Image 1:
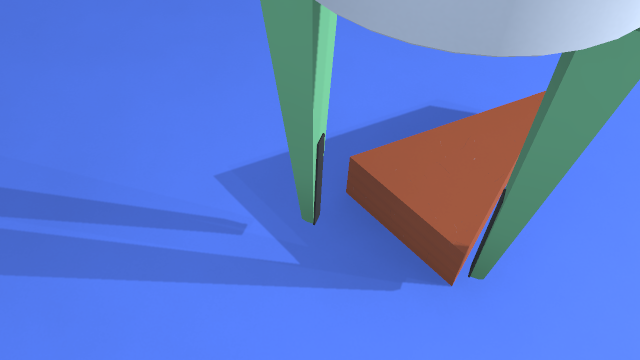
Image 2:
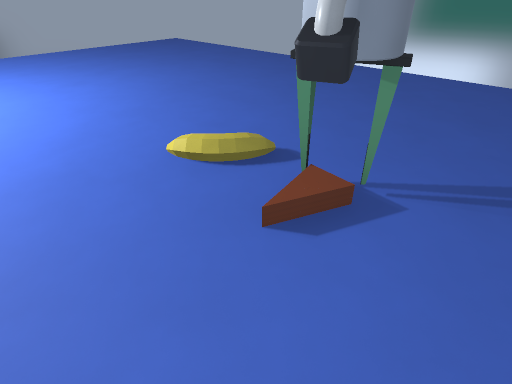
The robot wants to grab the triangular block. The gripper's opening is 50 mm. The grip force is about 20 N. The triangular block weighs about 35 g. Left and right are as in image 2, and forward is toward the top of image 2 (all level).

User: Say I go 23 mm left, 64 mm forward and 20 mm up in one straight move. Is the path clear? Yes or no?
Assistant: Yes
